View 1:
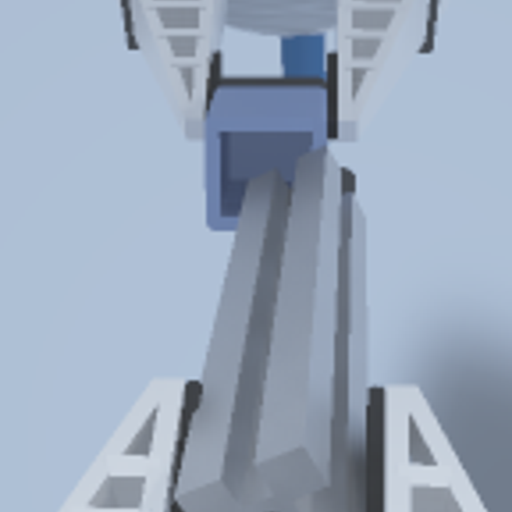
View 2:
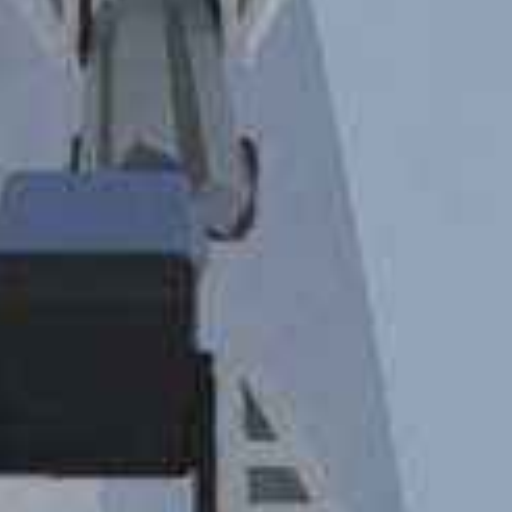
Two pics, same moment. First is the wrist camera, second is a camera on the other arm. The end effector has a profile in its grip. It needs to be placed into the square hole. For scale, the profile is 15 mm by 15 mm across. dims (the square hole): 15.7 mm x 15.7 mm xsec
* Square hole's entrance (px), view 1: (265, 175)
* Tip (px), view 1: (307, 199)
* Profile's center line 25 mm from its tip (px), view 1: (300, 260)
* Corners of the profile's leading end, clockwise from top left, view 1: (248, 181), (327, 144), (366, 217), (289, 252)
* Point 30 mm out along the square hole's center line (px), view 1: (256, 239)
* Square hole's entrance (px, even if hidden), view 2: (97, 257)
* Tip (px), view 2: (162, 221)
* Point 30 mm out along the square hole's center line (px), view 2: (107, 163)
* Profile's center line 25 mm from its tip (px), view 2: (156, 140)
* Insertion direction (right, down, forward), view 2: [-0.02, 0.51, -0.86]
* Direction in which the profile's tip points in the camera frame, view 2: [0.01, 0.54, -0.84]
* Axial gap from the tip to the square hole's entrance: 2.3 mm
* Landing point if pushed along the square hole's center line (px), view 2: (162, 229)
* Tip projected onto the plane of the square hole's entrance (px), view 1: (307, 194)
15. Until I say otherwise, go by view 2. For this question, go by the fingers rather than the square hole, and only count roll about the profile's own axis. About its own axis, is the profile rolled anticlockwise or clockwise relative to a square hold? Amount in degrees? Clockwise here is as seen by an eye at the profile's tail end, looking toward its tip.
28 deg anticlockwise
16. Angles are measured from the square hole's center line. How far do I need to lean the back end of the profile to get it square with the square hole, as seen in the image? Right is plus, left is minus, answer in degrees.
2°
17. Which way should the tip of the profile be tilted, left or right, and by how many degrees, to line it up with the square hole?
Left, 2 degrees
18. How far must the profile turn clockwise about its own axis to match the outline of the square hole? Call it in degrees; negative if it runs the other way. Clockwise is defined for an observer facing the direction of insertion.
28
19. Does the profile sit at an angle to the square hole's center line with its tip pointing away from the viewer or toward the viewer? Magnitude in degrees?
2 deg away
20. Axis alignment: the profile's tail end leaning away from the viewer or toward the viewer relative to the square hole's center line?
Toward
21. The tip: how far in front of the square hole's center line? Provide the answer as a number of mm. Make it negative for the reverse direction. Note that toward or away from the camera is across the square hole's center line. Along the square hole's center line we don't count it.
3.8
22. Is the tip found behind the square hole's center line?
No
